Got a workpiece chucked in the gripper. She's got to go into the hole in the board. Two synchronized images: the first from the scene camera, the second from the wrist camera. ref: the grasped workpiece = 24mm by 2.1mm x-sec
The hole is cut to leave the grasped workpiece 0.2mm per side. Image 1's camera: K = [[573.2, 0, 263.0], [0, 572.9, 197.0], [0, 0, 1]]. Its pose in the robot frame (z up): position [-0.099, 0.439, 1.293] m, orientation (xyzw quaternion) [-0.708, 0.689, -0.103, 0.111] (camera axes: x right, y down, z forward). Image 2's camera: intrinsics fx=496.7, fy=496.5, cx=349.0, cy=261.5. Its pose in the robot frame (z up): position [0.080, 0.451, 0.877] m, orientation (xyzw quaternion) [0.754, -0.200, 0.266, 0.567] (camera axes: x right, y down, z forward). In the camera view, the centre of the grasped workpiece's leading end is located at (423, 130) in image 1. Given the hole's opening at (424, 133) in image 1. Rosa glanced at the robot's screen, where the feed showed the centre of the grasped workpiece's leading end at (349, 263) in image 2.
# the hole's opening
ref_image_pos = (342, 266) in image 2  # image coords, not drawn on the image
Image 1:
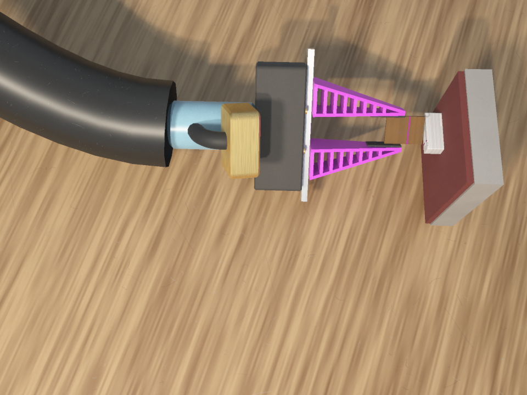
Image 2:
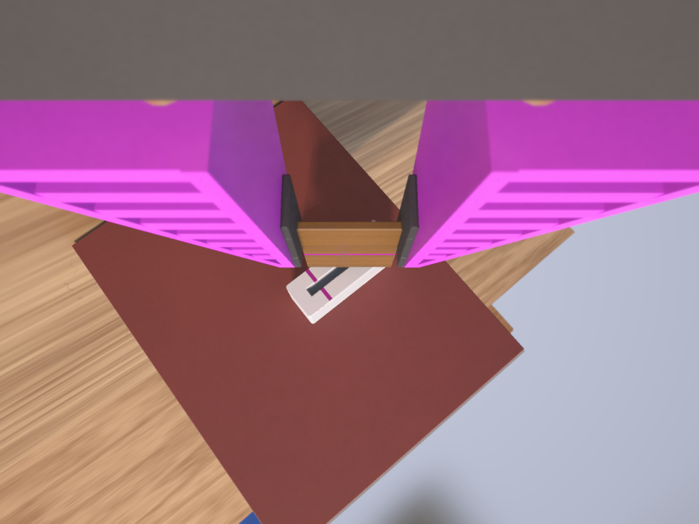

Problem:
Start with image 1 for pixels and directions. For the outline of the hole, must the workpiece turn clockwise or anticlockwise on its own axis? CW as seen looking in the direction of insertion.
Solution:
Anticlockwise
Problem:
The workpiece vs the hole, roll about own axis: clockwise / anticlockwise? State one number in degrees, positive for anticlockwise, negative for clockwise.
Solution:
-39
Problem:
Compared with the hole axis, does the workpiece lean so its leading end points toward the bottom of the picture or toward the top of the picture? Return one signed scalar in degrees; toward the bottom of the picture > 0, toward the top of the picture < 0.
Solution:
0
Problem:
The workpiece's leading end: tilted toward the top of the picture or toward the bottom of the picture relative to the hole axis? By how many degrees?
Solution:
0 degrees
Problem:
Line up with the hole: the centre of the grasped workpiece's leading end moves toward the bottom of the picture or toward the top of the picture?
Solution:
Down
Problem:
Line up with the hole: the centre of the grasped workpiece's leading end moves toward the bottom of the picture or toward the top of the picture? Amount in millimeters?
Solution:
2 mm down
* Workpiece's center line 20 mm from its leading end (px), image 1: (399, 129)
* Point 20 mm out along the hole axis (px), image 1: (400, 132)
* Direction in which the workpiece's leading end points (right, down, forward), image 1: [1.00, 0.02, -0.01]
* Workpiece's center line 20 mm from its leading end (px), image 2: (349, 242)
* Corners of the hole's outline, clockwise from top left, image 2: (306, 288), (371, 238), (377, 244), (311, 295)
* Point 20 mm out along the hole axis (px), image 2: (341, 245)
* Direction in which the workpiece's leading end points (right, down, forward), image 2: [0.00, 0.28, 0.96]
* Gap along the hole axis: 1 mm
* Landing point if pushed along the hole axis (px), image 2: (349, 265)
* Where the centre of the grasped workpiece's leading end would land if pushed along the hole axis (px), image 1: (424, 130)
